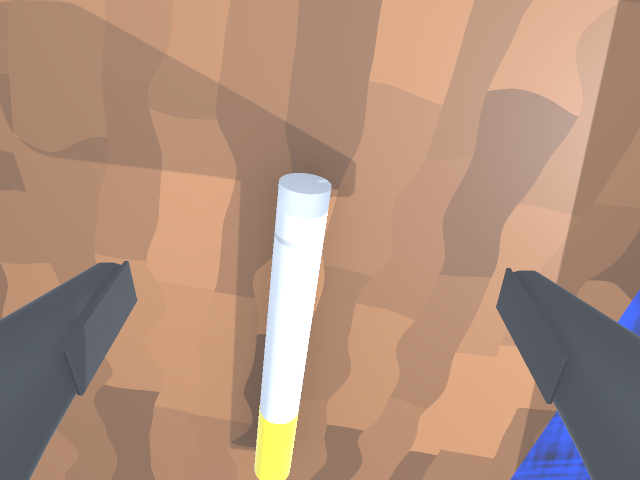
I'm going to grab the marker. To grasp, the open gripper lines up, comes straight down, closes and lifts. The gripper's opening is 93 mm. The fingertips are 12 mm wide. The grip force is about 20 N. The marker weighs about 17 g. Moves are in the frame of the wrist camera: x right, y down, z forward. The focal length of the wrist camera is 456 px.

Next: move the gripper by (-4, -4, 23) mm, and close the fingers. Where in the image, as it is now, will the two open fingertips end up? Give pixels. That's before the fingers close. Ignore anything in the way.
(151, 260) and (456, 266)

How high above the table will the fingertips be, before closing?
19 mm

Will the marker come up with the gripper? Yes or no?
No
